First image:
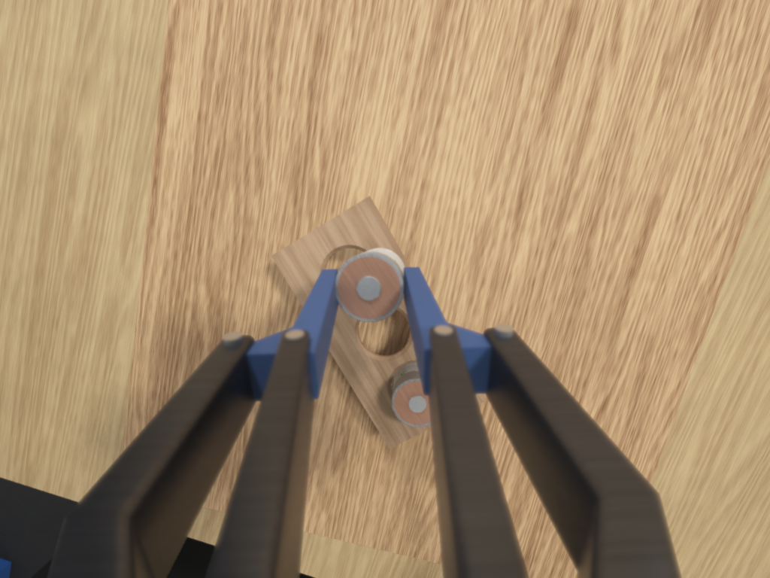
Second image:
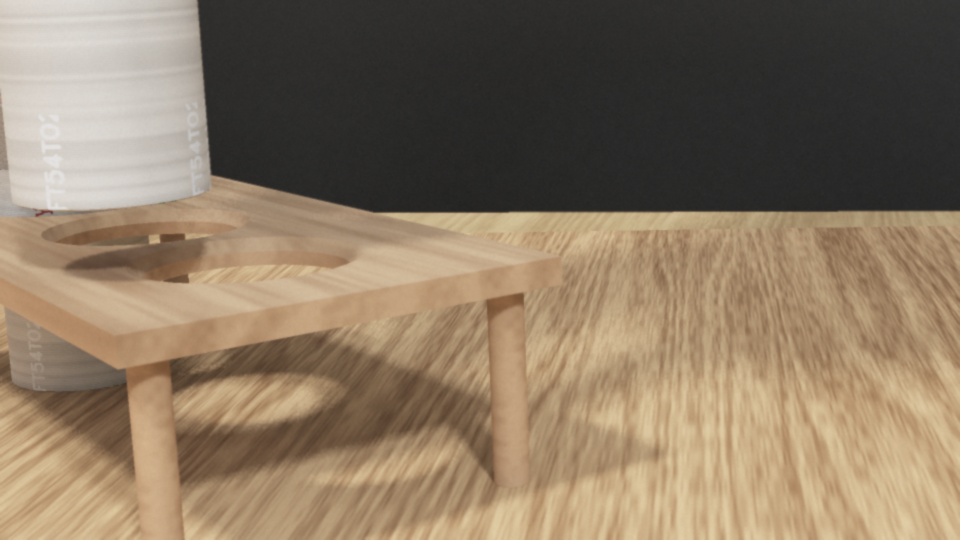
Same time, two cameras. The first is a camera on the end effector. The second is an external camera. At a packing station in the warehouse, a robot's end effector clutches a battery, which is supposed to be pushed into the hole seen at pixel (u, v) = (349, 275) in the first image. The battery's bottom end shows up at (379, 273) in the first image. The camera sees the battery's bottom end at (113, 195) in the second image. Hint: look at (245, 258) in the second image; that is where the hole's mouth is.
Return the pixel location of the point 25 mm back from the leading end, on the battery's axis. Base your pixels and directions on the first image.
(375, 280)

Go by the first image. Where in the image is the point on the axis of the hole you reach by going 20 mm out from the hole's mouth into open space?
(343, 280)

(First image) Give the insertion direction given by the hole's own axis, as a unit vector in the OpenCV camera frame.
[0.06, -0.15, 0.99]

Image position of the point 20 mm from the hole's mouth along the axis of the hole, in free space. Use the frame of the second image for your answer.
(234, 112)

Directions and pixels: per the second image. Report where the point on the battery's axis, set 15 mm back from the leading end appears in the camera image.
(103, 83)

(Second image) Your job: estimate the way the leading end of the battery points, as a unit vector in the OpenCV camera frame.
[0.04, 0.98, 0.21]

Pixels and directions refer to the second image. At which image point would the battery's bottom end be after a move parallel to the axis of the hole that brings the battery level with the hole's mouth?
(120, 267)

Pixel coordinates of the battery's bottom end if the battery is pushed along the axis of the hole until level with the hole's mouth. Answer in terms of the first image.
(381, 271)

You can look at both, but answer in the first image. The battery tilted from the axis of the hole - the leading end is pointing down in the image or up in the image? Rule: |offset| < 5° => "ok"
ok

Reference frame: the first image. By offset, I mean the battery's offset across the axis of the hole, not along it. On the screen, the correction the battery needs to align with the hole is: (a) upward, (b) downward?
(b) downward

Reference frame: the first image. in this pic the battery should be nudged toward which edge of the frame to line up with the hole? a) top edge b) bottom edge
b

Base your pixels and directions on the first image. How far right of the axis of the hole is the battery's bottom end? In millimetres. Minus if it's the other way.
16.7

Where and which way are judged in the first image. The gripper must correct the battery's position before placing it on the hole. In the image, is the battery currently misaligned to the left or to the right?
To the right

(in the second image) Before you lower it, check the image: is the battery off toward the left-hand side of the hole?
Yes

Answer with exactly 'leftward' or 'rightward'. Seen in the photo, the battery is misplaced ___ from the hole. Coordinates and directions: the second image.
leftward
